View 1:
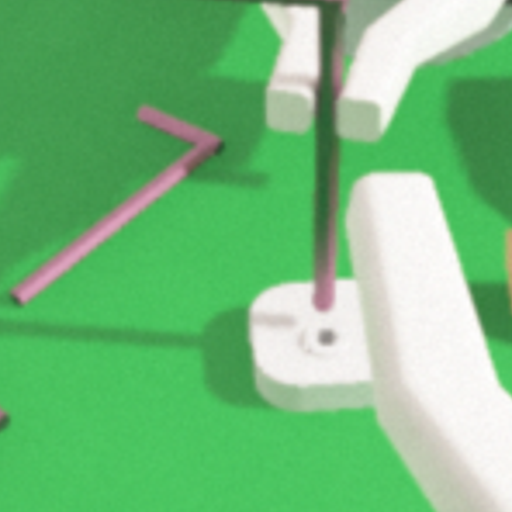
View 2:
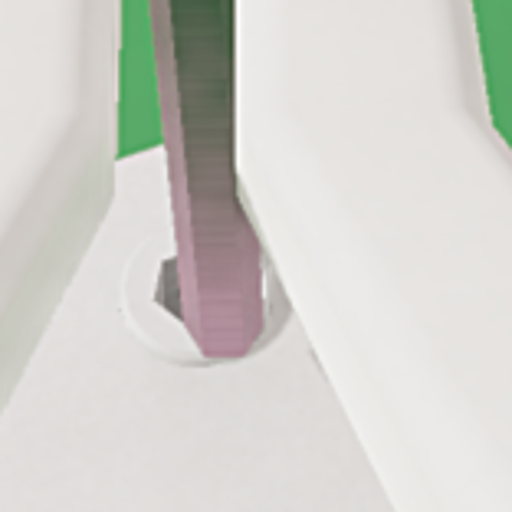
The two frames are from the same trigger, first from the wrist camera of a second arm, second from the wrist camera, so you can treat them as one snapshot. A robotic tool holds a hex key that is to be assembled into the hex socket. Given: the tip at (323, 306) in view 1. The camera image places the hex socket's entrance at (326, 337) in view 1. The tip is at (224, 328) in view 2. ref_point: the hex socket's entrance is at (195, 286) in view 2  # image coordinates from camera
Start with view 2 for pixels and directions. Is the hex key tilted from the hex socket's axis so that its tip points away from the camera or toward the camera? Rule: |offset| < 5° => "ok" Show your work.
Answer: If it were straight, the hex key would be seen about 26° from end-on
It's seen about 27° from end-on
Its tail end leans 27 - 26 = 1° away from the camera, so its tip points toward the camera
Final answer: ok
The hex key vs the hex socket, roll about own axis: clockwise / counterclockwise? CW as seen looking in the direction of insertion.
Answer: clockwise
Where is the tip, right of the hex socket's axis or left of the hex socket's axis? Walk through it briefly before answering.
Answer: Tip at (224, 328), hex socket at (195, 286)
Gap along the axis ≈ 4.2 mm
Pushed straight in, it lands at (225, 356)
Its miss has a component of 26.5 px right
Scale that way ≈ 15.46 px/mm
Offset = 26.5 / 15.46 = 1.7 mm
Final answer: right
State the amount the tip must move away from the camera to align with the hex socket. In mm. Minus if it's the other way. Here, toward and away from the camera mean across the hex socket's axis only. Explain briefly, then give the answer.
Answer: View 2: tip at (224, 328), hex socket at (195, 286)
View 1: tip at (323, 306), hex socket at (326, 337)
Let g be the gap along the axis, d the offset away from view 2's camera, and s the offset to the right in view 2
s ≈ 1.7 mm
In view 2 it looks -2.7 mm out along the axis: 0.45 g + 0.89 d - 0.01 s = -2.7
In view 1 it looks 6.8 mm out along the axis: 0.68 g - 0.72 d + 0.12 s = 6.8
Solving: g = 4.2 mm, d = -5.2 mm
Final answer: 5.2
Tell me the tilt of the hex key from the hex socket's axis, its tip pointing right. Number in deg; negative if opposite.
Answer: 1
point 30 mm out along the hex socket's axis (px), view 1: (327, 235)
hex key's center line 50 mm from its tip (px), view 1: (328, 125)
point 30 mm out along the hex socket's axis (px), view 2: (180, 41)
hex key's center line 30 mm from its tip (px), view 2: (204, 74)
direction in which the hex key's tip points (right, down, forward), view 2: [0.02, 0.60, 0.80]
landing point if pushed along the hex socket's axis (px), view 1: (323, 319)
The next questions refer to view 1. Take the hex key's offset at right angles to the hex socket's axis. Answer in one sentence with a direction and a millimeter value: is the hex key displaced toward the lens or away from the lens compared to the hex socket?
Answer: It is displaced 5.3 mm away from the lens.
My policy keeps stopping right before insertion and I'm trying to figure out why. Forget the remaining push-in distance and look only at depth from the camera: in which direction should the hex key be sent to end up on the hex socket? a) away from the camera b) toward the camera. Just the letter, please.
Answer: b
